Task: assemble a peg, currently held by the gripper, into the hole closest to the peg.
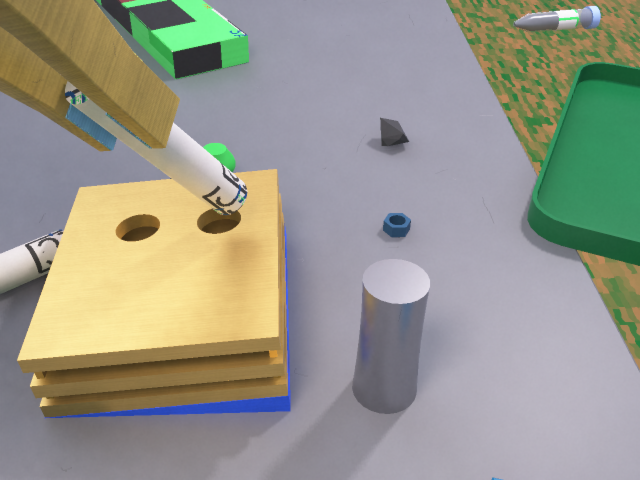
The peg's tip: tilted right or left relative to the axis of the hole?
right
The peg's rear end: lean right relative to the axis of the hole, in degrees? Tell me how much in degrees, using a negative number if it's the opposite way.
-27
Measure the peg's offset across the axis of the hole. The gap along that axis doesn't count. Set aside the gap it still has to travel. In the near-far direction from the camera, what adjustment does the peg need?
Move it farther from the camera.
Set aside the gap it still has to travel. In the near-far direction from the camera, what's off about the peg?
It's too near the camera.
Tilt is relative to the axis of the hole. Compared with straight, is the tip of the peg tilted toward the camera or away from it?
The tip is tilted 21° away from the camera.
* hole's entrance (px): (219, 220)
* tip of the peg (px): (230, 196)
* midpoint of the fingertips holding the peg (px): (139, 125)
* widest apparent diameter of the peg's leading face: 40 px
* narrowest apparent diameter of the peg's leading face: 30 px
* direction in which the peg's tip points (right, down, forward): [0.44, 0.38, 0.82]
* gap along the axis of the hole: 0.0144 m
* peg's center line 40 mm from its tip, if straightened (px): (214, 115)
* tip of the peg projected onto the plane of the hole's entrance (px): (235, 223)
